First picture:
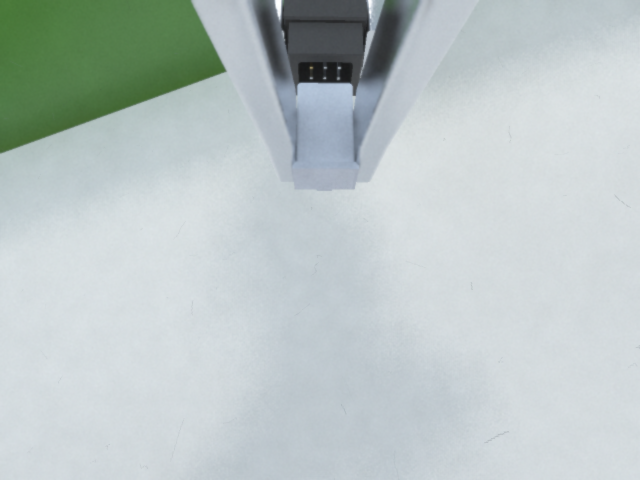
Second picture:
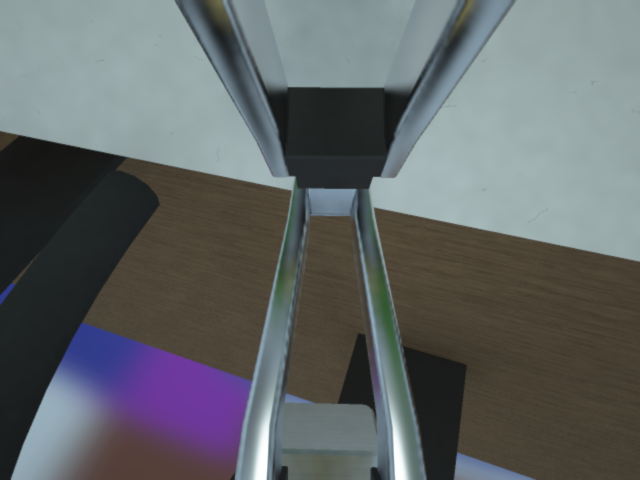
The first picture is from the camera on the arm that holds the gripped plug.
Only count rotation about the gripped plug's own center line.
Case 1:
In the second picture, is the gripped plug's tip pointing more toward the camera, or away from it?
toward
